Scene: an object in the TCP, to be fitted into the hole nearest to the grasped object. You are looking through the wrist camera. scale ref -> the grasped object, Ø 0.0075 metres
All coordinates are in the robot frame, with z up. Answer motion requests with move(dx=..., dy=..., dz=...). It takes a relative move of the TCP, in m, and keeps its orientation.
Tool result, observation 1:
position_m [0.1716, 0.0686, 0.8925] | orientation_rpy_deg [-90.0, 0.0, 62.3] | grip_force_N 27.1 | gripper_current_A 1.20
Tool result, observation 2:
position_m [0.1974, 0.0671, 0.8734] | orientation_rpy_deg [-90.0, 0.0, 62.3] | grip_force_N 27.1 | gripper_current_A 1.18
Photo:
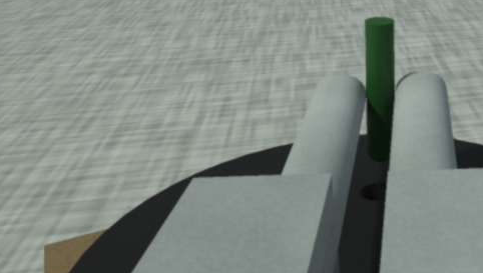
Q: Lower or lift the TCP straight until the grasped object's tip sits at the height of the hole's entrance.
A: move(dx=0.0000, dy=0.0000, dz=-0.0078)
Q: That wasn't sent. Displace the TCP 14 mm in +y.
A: move(dx=0.0000, dy=0.0140, dz=0.0000)
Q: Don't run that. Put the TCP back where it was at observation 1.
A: move(dx=-0.0258, dy=0.0015, dz=0.0191)
